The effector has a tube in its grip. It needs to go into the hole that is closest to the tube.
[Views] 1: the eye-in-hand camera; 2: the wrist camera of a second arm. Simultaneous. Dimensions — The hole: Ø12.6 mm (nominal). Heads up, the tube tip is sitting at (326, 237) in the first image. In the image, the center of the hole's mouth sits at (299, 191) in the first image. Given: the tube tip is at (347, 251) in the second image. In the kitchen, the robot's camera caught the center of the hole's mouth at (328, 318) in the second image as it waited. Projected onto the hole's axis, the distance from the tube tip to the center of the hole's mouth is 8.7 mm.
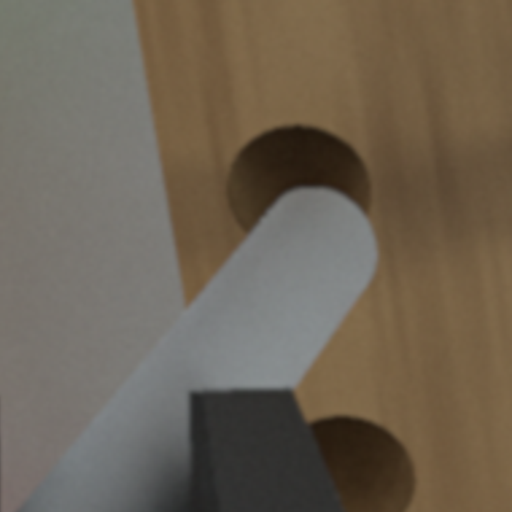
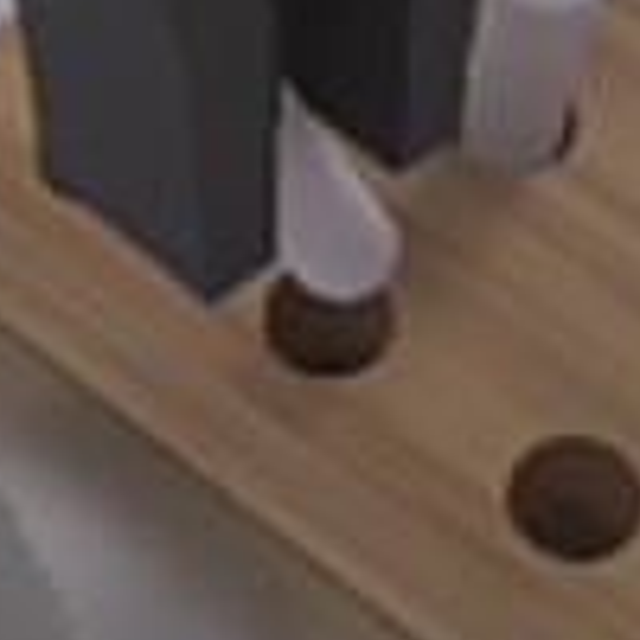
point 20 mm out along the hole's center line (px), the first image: (294, 325)
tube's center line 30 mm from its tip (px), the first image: (165, 446)
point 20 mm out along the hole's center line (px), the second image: (343, 210)
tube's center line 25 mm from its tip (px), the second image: (283, 175)
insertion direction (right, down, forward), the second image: [0.03, 0.45, 0.89]
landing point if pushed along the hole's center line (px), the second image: (340, 297)
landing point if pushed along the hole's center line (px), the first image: (326, 182)
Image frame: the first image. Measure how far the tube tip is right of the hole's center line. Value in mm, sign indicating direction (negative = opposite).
2.3
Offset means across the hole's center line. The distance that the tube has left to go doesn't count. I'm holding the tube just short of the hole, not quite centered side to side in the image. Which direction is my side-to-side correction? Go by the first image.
Leftward.
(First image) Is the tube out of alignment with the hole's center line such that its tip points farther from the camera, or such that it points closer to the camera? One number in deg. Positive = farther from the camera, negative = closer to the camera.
0
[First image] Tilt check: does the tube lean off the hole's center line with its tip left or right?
right
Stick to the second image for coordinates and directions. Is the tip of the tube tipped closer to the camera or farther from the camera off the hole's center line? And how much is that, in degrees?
farther, 16°
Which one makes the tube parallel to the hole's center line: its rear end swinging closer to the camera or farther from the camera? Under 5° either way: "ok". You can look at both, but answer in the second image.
farther
